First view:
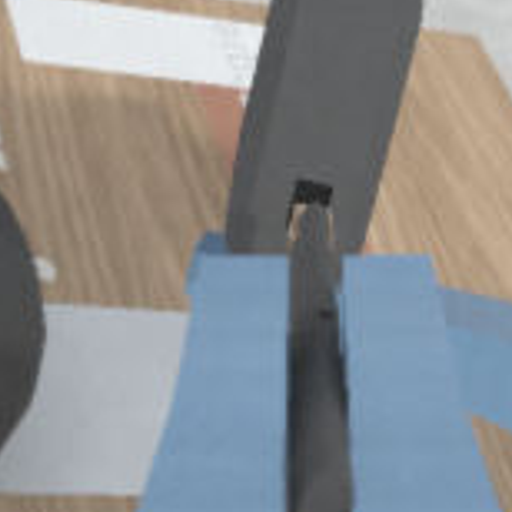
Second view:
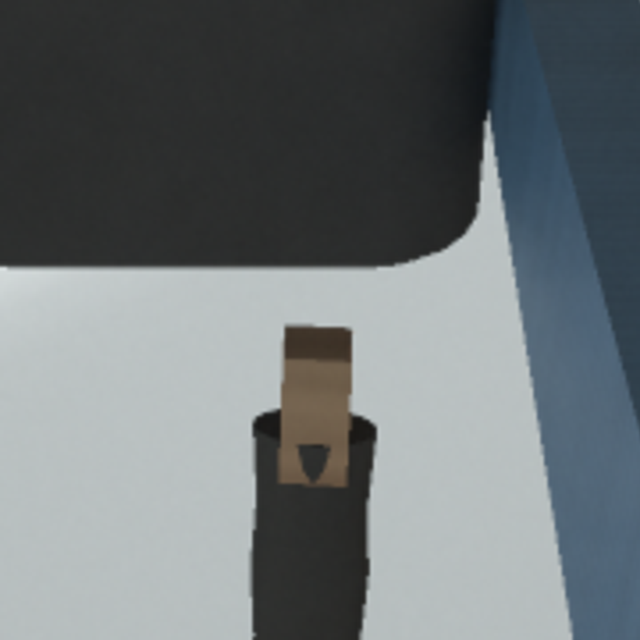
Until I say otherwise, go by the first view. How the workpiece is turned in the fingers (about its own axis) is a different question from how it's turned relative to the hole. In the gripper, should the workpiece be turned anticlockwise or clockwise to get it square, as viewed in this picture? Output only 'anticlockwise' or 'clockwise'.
anticlockwise
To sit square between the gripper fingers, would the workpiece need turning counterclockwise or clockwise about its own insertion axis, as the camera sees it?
Counterclockwise
